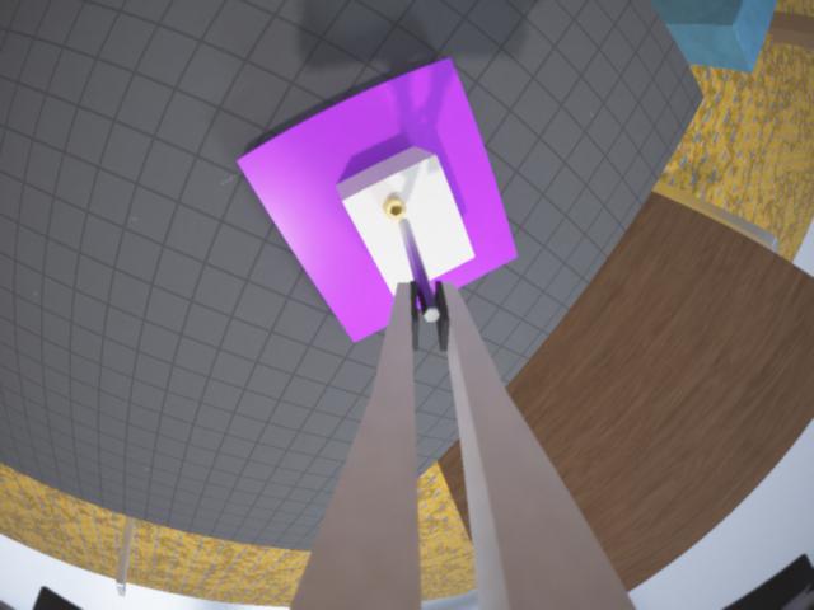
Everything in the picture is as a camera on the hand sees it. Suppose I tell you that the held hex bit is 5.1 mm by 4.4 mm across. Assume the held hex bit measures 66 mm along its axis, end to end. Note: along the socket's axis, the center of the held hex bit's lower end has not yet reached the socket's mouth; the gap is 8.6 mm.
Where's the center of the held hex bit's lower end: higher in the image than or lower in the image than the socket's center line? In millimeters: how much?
2.9 mm lower
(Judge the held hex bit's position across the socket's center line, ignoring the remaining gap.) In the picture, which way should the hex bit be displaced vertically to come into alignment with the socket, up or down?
Up
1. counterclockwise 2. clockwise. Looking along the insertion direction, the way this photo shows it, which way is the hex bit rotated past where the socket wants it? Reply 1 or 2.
2
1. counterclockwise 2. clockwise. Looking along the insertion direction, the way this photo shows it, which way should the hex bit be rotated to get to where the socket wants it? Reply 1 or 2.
1
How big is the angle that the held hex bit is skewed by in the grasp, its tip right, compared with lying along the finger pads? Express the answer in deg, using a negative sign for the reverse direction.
-6.4
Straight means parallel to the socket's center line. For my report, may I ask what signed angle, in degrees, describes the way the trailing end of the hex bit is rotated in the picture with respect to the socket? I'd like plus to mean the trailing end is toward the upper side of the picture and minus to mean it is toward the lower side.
-3.7°
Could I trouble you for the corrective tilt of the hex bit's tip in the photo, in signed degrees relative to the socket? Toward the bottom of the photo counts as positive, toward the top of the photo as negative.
+3.7°
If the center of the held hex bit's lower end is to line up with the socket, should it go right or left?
Left
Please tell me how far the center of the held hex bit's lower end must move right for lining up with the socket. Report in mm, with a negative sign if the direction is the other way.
-1.2
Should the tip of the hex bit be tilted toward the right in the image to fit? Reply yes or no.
no
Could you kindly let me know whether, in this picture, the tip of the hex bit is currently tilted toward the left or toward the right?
The tip is tilted toward the right.
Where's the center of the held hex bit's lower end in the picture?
[403, 222]
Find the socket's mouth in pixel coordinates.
[396, 210]
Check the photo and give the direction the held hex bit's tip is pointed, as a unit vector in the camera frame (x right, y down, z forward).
[-0.11, -0.58, 0.81]
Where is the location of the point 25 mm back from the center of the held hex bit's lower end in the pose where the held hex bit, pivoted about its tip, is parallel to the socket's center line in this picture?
[422, 243]
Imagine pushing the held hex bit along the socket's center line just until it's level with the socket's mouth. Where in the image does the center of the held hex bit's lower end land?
[398, 216]
